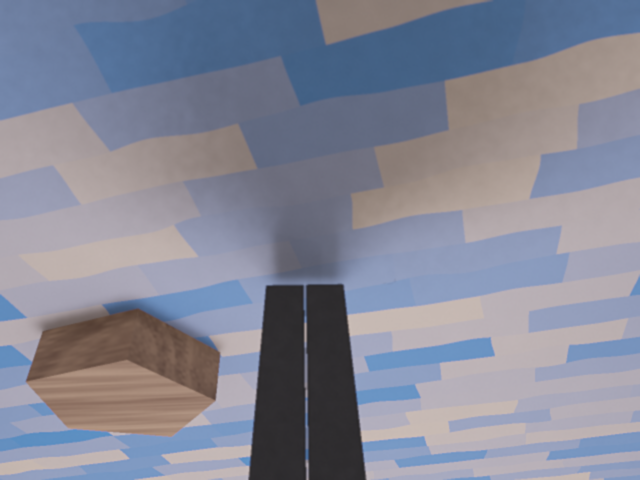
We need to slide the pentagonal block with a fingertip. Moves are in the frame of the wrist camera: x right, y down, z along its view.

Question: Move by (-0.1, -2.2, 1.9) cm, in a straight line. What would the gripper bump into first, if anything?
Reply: The table

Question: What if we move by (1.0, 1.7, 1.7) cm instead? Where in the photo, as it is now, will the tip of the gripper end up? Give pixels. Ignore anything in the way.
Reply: (348, 367)

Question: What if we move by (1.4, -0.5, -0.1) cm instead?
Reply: (371, 285)

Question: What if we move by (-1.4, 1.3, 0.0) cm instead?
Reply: (238, 364)

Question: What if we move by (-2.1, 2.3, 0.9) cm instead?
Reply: (214, 400)
